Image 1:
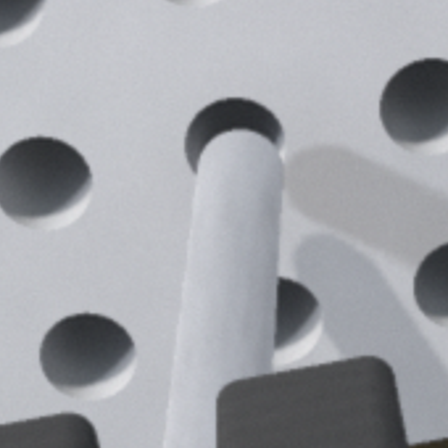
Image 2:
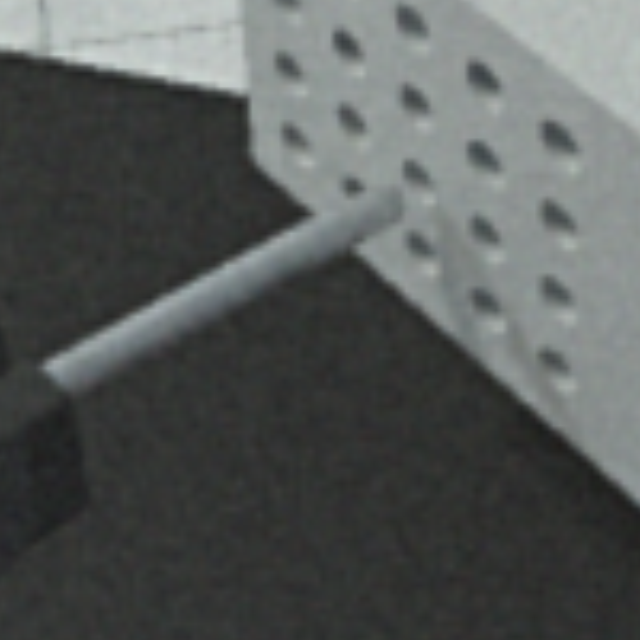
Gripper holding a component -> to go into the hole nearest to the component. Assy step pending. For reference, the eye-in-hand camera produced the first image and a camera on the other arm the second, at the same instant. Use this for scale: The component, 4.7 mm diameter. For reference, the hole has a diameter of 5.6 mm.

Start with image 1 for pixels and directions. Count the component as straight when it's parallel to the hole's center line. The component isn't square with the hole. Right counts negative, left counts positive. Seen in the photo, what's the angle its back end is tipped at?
2°
